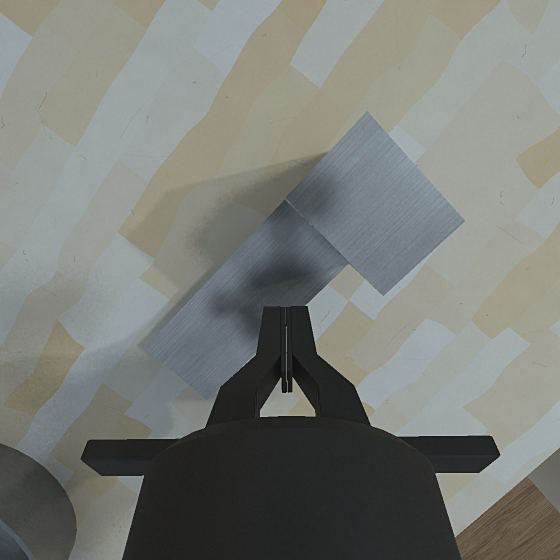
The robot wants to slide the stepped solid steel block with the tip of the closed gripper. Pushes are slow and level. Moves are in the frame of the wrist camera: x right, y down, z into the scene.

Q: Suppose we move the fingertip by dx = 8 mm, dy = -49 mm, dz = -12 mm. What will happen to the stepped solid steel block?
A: It slides along with almost no turn.

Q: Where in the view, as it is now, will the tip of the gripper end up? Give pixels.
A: (305, 198)

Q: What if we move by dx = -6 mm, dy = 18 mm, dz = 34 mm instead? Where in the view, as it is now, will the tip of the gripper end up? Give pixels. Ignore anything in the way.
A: (273, 344)

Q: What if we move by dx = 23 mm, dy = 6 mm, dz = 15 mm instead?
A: (333, 327)

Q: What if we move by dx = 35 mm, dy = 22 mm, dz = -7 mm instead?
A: (371, 374)

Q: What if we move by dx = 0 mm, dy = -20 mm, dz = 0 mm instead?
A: (285, 272)

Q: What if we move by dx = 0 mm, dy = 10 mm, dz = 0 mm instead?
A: (285, 342)

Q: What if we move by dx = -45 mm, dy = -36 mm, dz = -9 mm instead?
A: (173, 231)

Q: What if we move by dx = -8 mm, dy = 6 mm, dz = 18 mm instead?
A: (269, 326)
